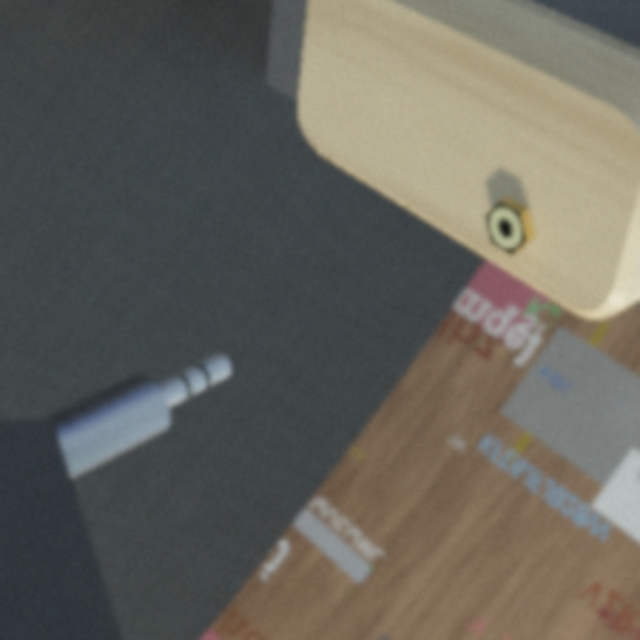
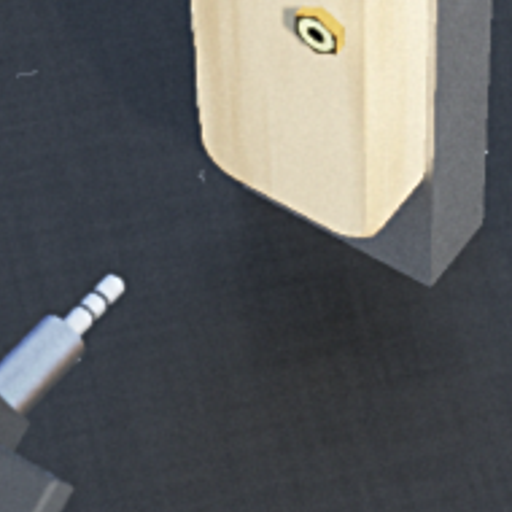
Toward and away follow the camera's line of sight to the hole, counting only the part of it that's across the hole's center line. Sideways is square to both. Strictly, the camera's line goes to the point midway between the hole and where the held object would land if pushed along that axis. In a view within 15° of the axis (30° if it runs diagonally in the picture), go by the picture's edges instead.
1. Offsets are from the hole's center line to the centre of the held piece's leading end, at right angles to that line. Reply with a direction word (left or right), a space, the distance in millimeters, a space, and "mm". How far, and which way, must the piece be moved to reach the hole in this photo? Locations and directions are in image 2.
left 3 mm

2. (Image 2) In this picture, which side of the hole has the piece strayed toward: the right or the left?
It has strayed toward the right.

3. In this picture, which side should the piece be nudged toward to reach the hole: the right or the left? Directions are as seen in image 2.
It should be nudged toward the left.

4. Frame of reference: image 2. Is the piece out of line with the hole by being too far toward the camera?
Yes

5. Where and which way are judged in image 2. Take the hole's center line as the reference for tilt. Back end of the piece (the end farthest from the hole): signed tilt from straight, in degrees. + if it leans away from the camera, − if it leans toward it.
-5.3°
